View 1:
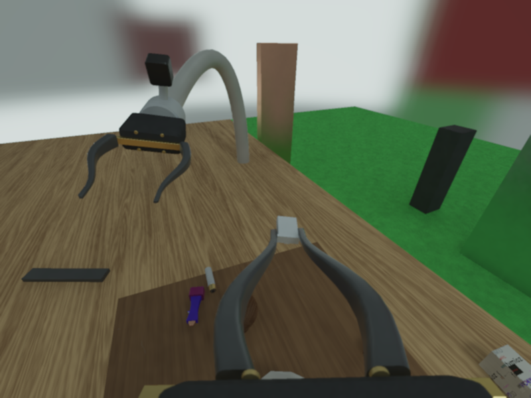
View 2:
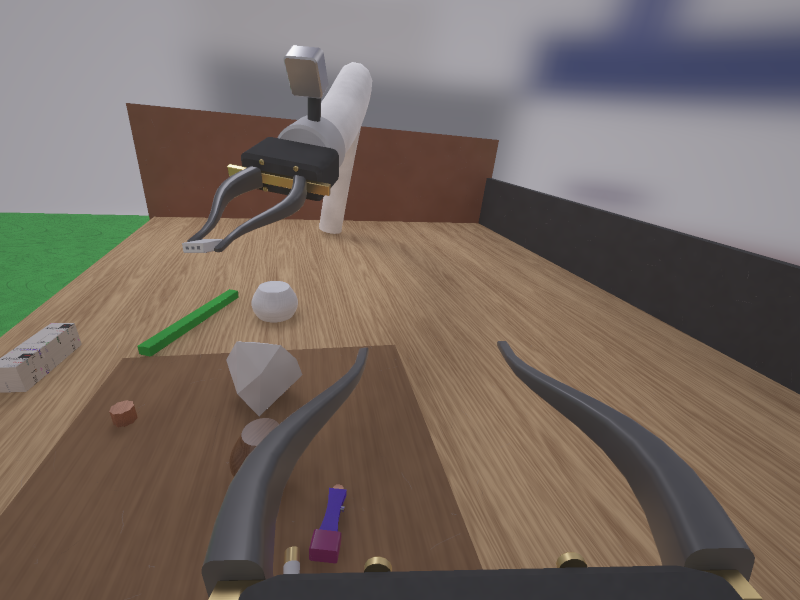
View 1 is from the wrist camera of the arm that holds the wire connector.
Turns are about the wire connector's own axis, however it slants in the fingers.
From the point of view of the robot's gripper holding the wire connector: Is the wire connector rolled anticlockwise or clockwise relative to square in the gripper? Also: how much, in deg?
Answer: 11.6° clockwise
